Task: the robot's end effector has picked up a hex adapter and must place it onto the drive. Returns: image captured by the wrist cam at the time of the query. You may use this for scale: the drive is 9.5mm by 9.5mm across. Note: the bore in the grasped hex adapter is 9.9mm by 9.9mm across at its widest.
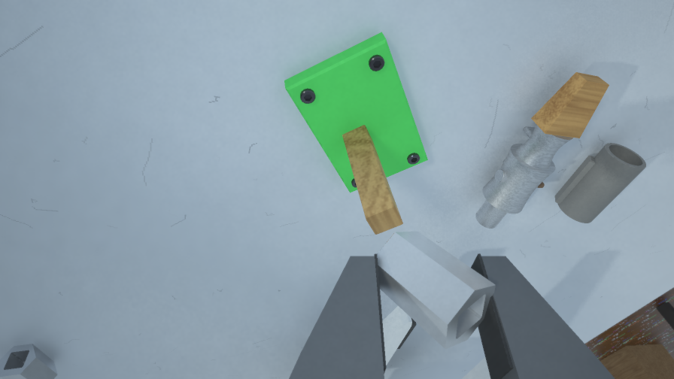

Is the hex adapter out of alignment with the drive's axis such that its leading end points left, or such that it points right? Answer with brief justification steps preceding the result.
Leading end at [395, 256]
20 mm back along its center line: [449, 299]
If it were straight, that would be at [416, 320]
The difference has a component of 38.1 px right
At about 3.95 px/mm, that's 38.1 / 3.95 = 9.6 mm
Its back end leans asin(9.6 / 20) = 29° that way, so its leading end points left
So: Left
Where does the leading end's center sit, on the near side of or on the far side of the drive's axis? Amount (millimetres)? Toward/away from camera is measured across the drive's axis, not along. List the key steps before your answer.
Leading end at [395, 256], drive at [384, 221]
Gap along the axis ≈ 10.9 mm
Pushed straight on, it lands at [386, 228]
Its miss has a component of 7.0 px to the far side
Scale that way ≈ 1.98 px/mm
Offset = 7.0 / 1.98 = 3.5 mm
So: 3.5 mm to the far side
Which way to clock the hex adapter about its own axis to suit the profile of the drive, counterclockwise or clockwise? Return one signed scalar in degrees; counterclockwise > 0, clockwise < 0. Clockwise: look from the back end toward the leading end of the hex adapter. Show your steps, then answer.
Across its leading end, its midline runs from [372, 271] to [416, 242]
Matched to the drive, that would run from [374, 277] to [415, 236]
So it's rolled about 21° clockwise
So: +21
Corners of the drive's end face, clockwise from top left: [365, 218], [394, 206], [403, 223], [375, 235]
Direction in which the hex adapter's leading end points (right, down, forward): [-0.58, -0.42, 0.70]
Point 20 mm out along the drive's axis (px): [403, 277]
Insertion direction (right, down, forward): [-0.16, -0.70, 0.70]
